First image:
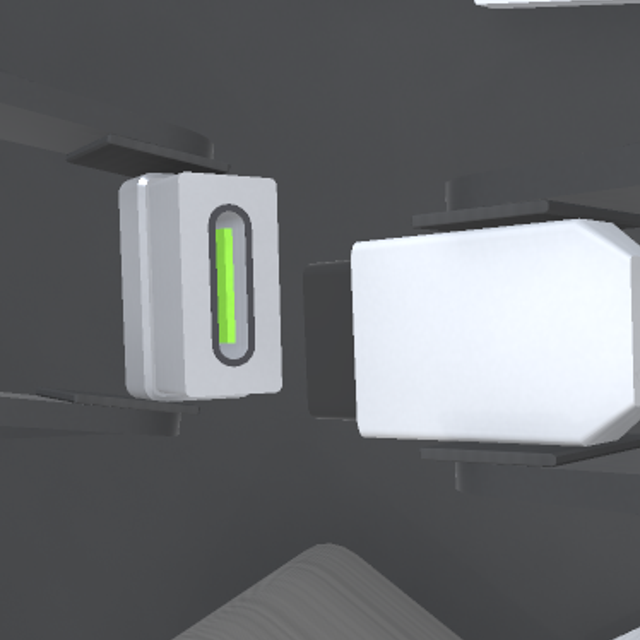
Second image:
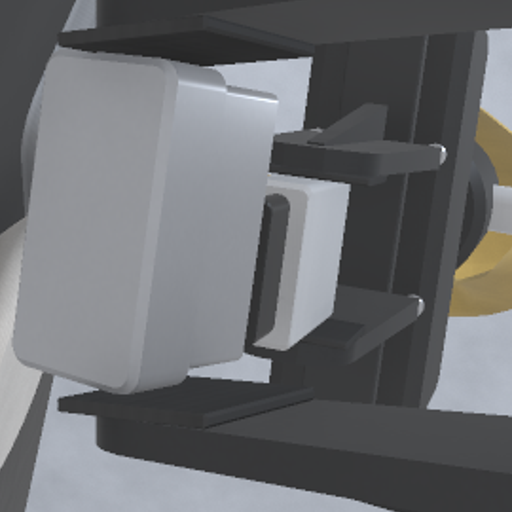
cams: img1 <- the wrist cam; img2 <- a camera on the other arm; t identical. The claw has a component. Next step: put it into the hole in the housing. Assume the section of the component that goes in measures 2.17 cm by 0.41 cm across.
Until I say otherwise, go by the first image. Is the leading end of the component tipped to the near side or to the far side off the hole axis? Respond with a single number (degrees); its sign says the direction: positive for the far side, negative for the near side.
-17.4
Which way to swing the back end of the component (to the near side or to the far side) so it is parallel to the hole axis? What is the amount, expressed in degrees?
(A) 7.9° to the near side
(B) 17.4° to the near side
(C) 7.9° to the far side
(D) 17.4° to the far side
B
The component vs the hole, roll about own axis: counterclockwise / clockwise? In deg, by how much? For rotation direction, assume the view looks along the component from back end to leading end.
0.0°
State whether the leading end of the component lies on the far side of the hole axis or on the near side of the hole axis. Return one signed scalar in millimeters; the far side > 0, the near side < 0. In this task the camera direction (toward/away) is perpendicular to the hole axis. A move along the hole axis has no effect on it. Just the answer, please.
4
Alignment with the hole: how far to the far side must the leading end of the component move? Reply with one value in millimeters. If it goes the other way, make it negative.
-4
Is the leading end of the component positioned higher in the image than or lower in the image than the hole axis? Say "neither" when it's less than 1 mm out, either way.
Lower
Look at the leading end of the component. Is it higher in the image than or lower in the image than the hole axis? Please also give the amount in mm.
8 mm lower
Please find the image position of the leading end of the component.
[314, 341]
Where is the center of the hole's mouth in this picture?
[232, 285]
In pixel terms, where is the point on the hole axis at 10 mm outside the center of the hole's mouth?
[259, 283]
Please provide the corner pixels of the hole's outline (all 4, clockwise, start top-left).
[214, 212], [244, 213], [248, 357], [219, 358]
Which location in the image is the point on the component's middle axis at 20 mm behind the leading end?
[424, 338]
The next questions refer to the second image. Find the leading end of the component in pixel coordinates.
[249, 273]
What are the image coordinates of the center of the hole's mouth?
[208, 219]
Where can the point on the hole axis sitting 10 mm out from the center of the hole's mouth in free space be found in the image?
[250, 219]
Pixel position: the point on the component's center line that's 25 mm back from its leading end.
[288, 256]
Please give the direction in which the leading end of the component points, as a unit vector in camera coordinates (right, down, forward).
[-0.31, 0.07, -0.95]
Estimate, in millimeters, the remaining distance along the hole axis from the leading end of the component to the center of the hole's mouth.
19 mm
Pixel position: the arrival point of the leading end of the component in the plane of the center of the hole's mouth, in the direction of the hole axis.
[172, 278]
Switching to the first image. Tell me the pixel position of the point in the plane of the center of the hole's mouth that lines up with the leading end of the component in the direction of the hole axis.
[259, 340]
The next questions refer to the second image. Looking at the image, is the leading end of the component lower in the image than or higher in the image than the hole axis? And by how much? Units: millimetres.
7 mm lower
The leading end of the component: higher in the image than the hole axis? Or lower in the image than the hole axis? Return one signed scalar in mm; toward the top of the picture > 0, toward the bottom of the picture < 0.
-7
